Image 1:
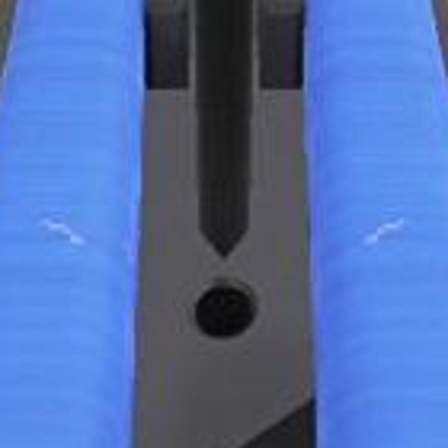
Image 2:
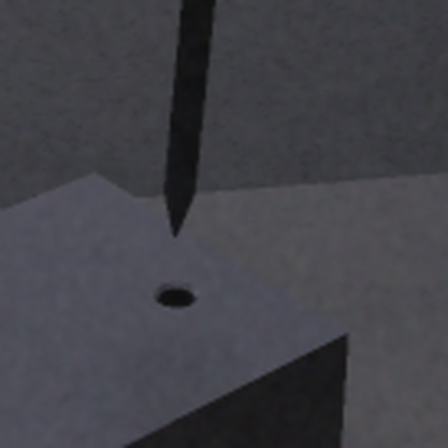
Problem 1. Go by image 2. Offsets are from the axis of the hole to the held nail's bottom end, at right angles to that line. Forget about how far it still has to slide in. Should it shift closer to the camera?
Yes
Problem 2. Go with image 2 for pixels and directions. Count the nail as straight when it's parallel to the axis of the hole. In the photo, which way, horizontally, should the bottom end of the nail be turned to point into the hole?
Right
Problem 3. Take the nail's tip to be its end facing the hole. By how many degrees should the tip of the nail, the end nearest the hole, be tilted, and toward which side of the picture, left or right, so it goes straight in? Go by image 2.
5° to the right
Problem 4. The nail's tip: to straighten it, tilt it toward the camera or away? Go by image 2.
Away, by 5°.
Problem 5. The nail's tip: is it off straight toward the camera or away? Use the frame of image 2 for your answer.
Toward, by 5°.
